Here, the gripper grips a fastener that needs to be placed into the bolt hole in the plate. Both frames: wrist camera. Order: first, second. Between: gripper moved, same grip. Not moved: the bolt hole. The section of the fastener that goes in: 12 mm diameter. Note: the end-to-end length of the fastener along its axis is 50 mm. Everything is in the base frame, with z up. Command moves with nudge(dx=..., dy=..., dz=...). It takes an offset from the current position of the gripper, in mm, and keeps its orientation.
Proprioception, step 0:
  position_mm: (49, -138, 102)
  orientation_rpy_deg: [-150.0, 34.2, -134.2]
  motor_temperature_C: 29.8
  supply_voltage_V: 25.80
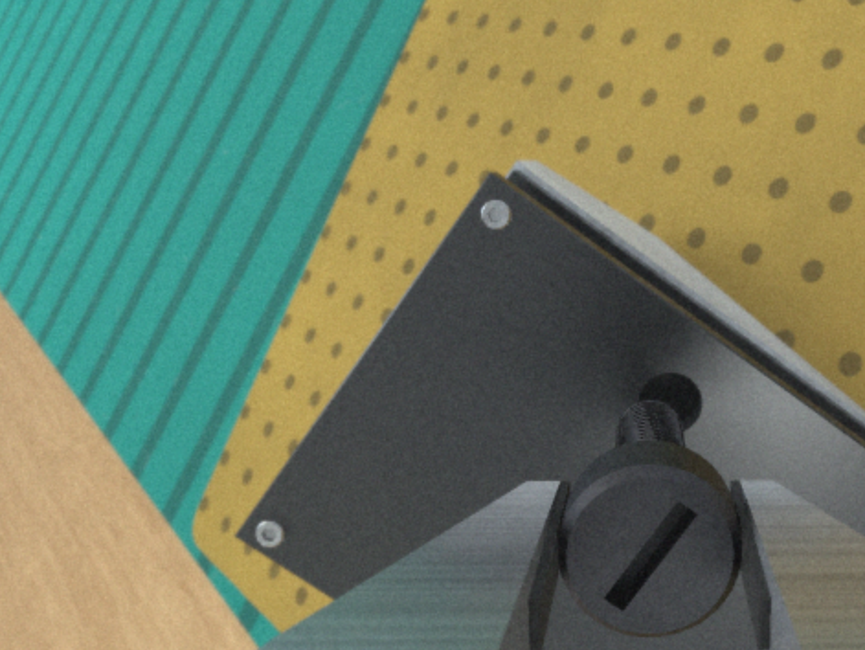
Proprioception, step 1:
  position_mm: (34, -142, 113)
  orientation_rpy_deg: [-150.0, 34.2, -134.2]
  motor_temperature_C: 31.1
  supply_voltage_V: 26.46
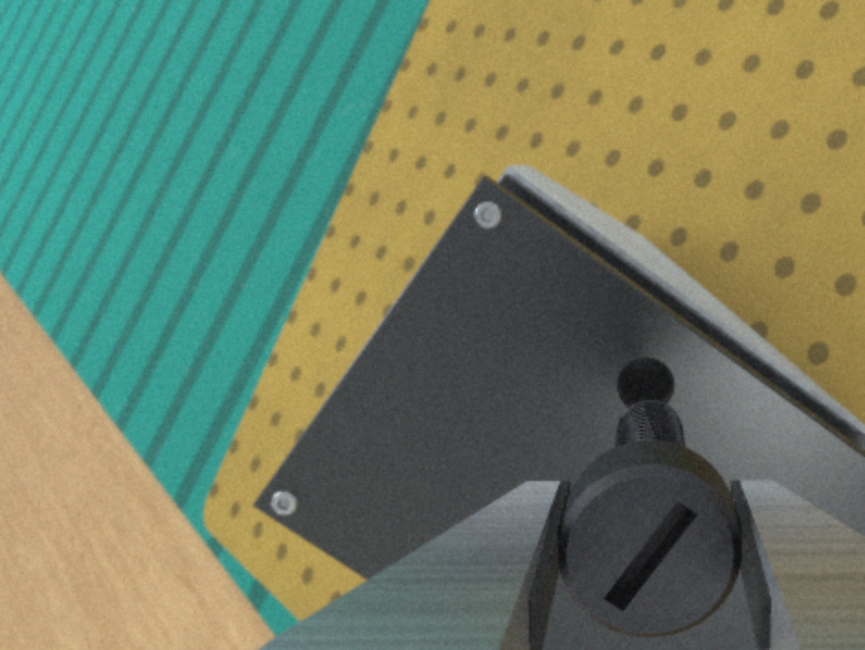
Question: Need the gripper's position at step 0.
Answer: (49, -138, 102)
